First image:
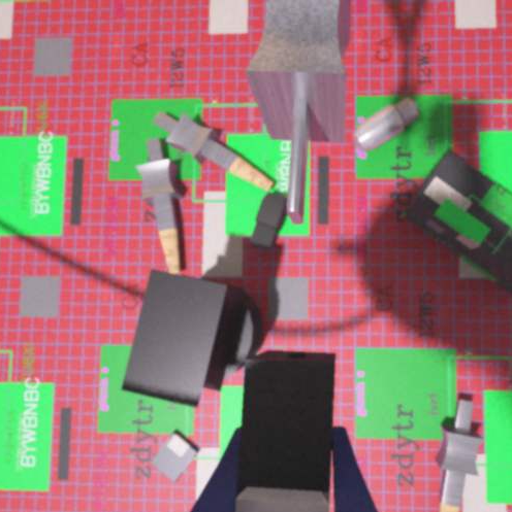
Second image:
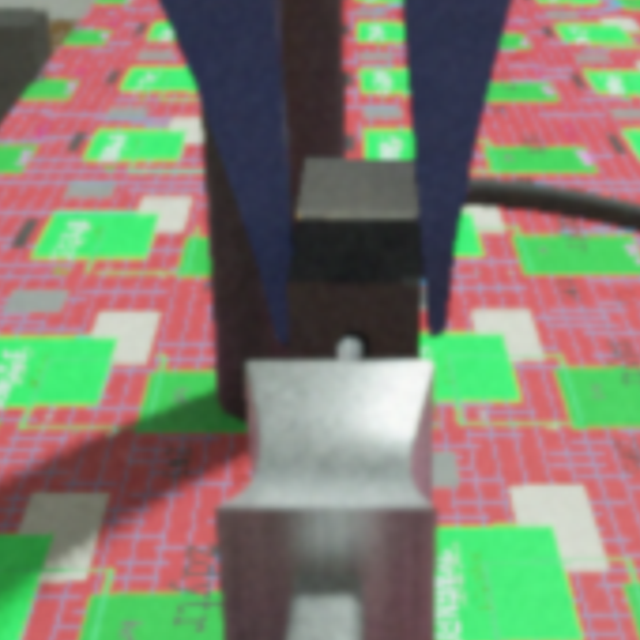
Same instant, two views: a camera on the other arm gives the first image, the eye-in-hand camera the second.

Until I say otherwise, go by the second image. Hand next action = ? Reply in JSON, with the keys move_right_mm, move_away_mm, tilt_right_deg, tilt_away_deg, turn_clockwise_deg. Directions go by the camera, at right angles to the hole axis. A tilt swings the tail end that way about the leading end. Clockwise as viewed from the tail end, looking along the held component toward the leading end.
{"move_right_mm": 0.4, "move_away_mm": 11.1, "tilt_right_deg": 1, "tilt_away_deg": 0, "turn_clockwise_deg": 0}
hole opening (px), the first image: (296, 355)
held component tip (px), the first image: (295, 218)
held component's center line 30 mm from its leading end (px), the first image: (306, 52)
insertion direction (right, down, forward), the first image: [-0.04, 0.99, -0.10]
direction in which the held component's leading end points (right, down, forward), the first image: [-0.06, 0.99, -0.10]
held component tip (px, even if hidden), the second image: (350, 381)
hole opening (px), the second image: (355, 373)
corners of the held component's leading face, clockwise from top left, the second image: (339, 340), (361, 340), (361, 422), (341, 421)
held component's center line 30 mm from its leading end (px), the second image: (336, 559)
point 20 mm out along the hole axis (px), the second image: (351, 463)
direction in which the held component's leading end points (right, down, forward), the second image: [-0.02, -0.50, 0.87]
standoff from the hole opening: 23.8 mm
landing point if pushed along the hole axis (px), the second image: (356, 281)
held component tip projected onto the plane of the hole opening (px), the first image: (288, 361)
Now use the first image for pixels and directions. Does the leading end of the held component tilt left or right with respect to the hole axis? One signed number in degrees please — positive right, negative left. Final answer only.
-1
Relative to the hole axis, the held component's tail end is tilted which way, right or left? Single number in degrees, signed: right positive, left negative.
1
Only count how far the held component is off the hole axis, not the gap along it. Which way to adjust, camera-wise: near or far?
Far.
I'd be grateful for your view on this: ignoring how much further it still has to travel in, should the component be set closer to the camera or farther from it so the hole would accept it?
farther
